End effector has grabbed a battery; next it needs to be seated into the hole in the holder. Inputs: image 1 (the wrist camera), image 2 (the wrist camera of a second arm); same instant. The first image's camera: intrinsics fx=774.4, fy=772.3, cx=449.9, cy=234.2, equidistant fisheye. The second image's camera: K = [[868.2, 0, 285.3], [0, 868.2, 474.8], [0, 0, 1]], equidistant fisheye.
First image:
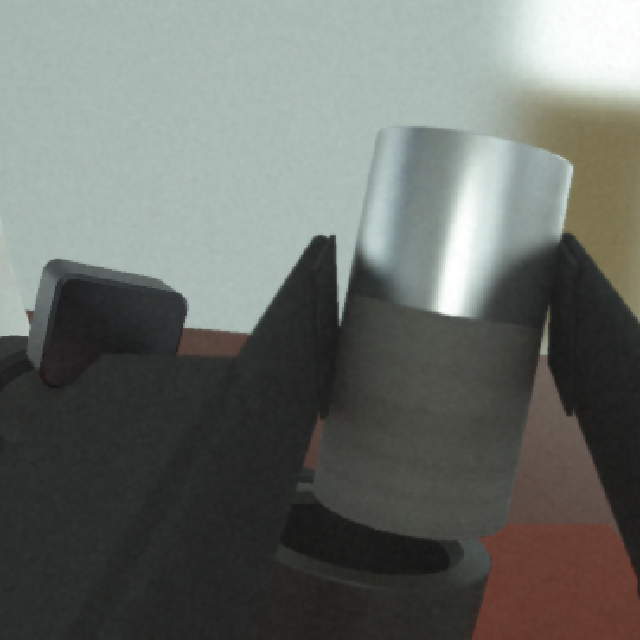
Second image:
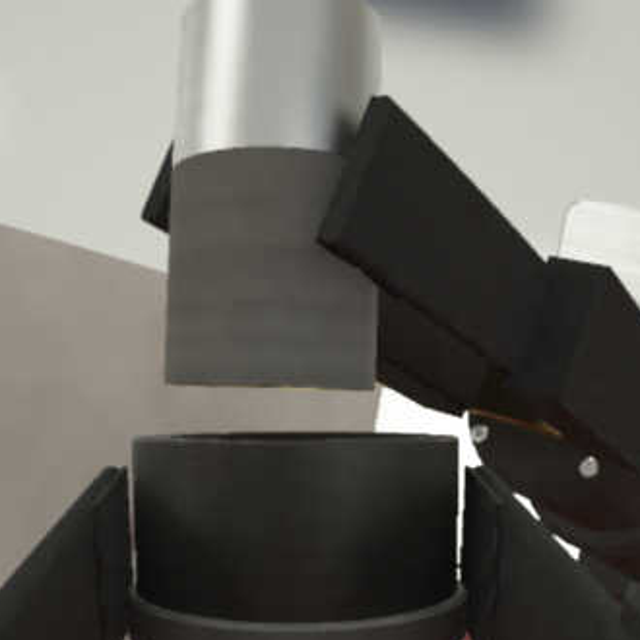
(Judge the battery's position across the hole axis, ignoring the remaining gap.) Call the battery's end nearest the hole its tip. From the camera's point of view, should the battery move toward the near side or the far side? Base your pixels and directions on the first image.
Toward the far side.

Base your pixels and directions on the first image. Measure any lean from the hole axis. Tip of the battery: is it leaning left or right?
Right.

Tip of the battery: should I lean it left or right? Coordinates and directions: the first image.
Left.

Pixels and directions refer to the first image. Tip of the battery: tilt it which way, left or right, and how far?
2.4° to the left

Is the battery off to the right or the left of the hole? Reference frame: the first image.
It's off to the right.
